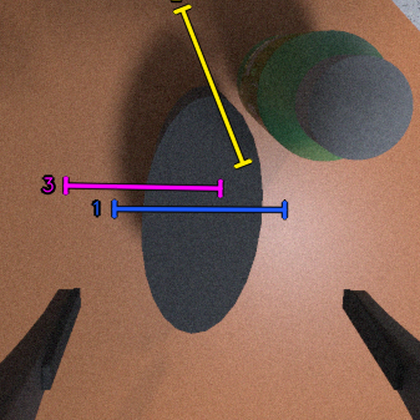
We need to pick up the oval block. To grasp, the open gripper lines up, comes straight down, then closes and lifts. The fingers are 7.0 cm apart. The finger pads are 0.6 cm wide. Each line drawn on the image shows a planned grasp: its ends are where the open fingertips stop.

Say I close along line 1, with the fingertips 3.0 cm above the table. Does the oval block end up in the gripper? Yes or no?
Yes
